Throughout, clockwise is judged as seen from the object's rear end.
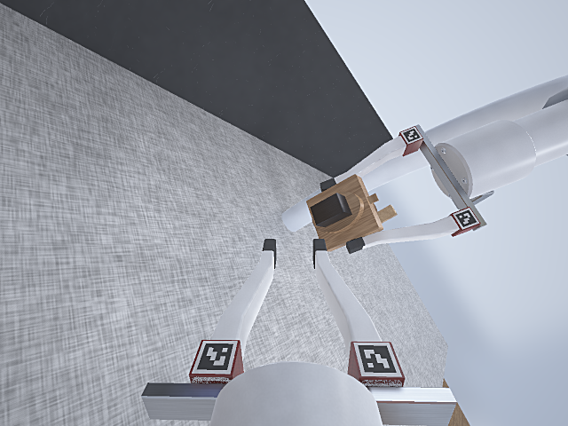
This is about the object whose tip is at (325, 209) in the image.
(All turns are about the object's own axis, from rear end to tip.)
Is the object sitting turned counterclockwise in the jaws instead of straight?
Yes
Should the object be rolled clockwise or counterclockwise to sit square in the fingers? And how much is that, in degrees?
Clockwise, 4°
